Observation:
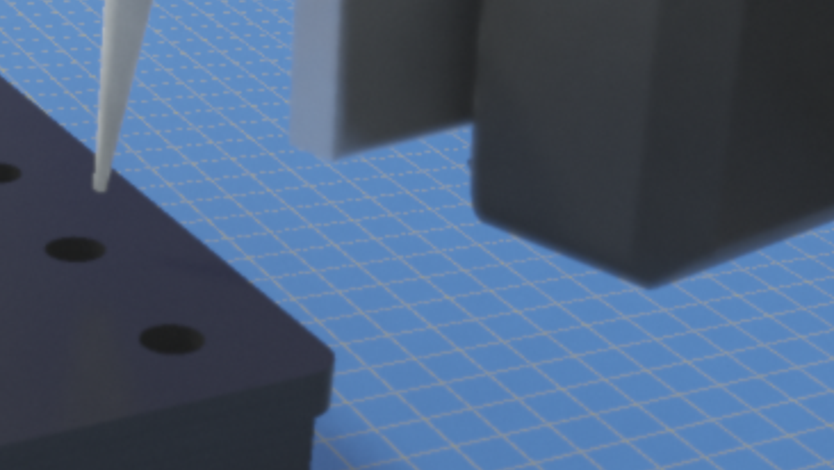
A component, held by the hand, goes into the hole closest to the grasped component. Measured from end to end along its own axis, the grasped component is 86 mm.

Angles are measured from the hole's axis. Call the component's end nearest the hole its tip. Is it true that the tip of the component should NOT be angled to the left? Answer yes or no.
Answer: yes

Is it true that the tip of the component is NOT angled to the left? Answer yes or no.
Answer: no

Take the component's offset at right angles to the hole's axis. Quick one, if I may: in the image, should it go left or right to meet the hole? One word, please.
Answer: left

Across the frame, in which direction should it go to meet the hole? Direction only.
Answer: left

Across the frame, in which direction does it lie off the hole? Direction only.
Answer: right
